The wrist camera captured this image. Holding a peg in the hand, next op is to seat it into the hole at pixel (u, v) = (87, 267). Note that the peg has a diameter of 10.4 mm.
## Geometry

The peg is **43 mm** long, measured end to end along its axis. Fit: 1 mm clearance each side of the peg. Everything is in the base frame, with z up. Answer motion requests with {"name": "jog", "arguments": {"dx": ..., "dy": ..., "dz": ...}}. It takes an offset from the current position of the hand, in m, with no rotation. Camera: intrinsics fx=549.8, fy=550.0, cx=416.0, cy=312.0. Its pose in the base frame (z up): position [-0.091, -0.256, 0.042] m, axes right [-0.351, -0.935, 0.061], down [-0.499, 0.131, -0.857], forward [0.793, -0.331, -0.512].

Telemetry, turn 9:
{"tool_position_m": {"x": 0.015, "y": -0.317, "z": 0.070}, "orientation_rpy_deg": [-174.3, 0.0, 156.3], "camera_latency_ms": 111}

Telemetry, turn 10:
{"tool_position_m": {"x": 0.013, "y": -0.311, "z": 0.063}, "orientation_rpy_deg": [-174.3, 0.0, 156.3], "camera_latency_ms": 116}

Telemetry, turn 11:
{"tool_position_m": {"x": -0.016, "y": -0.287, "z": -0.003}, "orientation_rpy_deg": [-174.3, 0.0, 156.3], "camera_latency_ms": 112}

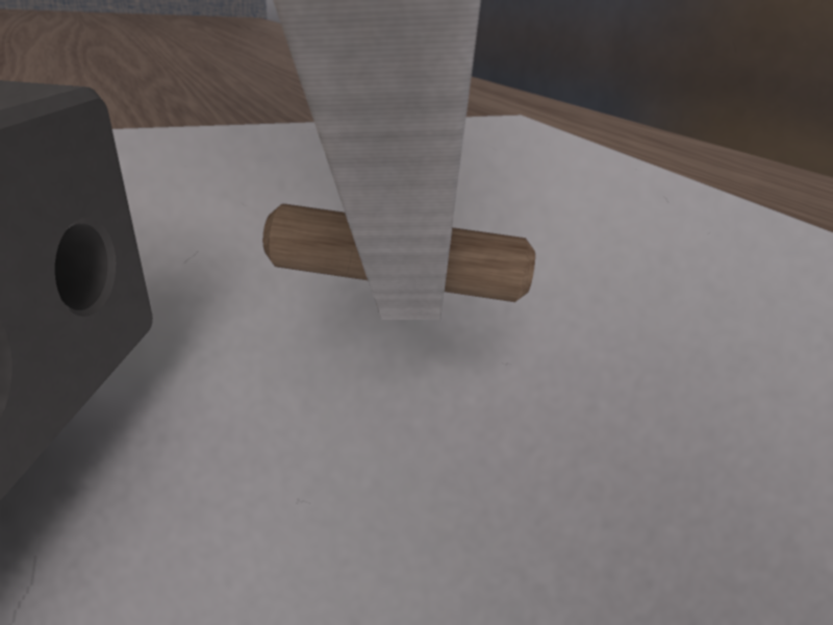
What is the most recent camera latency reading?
112 ms

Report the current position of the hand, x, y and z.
{"x": -0.016, "y": -0.287, "z": -0.003}

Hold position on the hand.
{"name": "jog", "arguments": {"dx": 0.000, "dy": 0.000, "dz": 0.000}}

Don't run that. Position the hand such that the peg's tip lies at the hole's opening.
{"name": "jog", "arguments": {"dx": -0.004, "dy": 0.026, "dz": -0.001}}
